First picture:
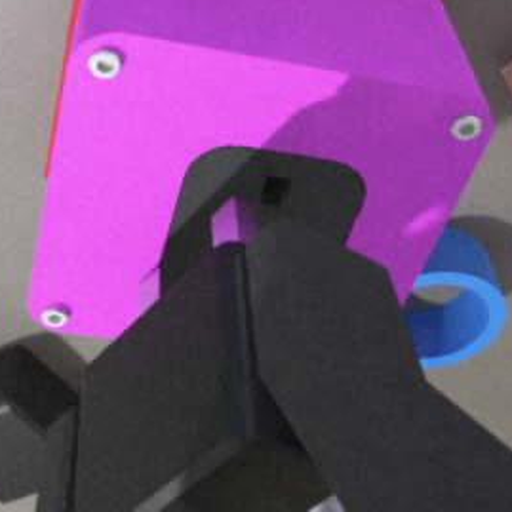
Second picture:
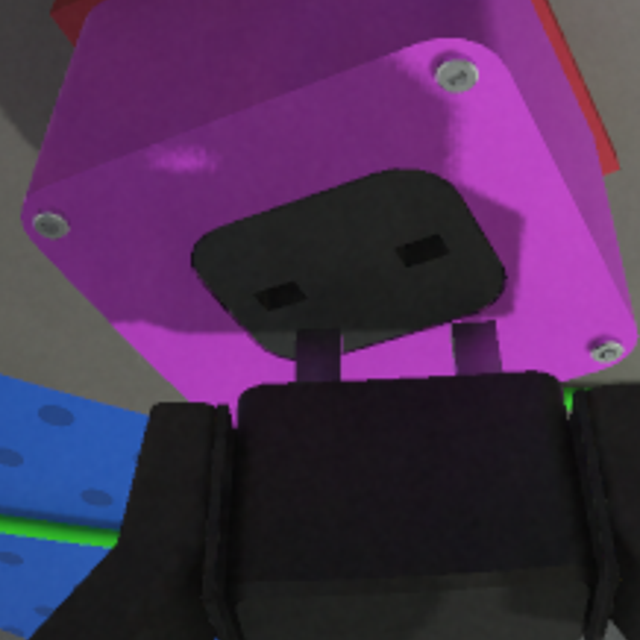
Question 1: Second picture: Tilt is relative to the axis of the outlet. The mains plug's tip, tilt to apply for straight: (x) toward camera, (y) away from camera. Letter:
x

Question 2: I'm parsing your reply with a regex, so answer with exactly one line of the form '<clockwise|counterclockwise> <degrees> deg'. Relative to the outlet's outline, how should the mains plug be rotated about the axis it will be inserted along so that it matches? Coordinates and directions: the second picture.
counterclockwise 23 deg

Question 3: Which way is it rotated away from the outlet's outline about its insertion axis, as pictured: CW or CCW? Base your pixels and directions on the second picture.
CW

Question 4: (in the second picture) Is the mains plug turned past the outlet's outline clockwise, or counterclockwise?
clockwise

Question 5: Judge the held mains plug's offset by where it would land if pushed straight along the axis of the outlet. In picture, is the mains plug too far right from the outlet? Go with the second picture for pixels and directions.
Yes

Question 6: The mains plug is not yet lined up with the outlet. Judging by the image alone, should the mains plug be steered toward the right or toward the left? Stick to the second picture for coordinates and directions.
Toward the left

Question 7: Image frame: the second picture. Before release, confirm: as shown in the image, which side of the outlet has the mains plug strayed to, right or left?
Right

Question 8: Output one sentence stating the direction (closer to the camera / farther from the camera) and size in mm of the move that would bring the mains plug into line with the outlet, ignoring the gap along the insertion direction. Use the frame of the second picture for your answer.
Move it 10 mm closer to the camera.

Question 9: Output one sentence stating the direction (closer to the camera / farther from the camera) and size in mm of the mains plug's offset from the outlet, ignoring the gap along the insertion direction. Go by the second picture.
The mains plug is 10 mm farther from the camera.
